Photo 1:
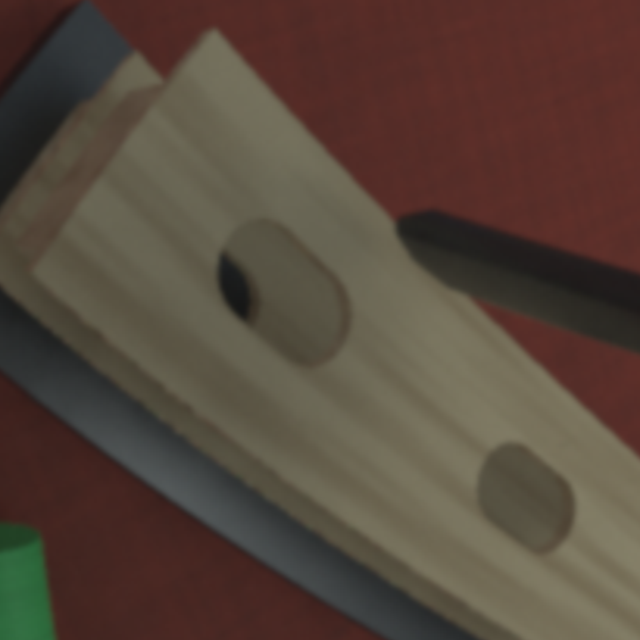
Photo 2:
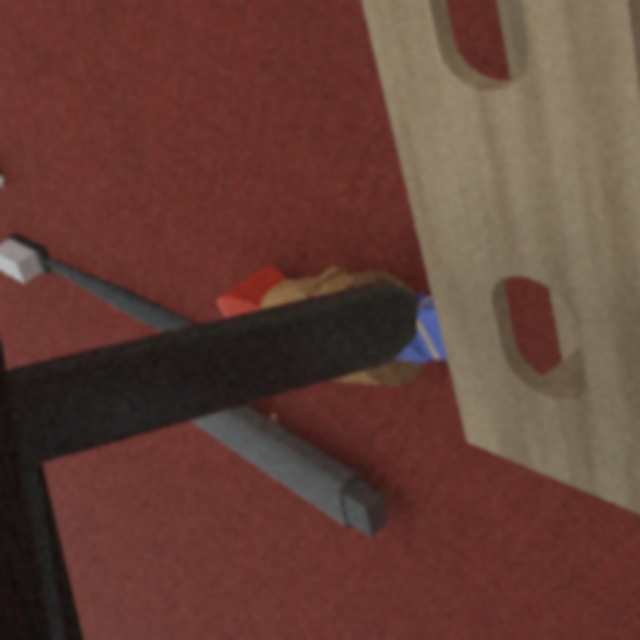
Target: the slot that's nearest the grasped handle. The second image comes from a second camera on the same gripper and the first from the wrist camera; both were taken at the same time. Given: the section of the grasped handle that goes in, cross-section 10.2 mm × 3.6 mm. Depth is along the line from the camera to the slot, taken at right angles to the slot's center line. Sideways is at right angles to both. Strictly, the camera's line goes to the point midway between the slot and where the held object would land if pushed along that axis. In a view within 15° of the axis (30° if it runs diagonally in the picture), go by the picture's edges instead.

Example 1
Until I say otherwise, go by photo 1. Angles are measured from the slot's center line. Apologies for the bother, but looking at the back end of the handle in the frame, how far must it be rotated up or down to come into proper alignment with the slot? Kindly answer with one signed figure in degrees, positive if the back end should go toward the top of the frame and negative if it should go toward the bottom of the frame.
+12°
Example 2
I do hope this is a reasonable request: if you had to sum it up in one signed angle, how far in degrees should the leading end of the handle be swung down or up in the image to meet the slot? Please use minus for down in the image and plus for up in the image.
-12°
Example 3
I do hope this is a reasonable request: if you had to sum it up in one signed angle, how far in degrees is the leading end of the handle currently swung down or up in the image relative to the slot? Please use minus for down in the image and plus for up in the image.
+12°
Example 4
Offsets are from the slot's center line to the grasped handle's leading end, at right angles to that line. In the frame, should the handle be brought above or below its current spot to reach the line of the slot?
Below
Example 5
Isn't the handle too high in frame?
Yes
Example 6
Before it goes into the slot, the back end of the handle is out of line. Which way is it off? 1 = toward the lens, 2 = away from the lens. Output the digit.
2
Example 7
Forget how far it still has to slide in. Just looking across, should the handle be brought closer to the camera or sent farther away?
closer
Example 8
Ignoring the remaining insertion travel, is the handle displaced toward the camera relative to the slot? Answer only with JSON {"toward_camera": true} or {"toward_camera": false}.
{"toward_camera": false}
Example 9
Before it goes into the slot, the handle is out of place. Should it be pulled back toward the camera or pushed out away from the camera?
Pulled back
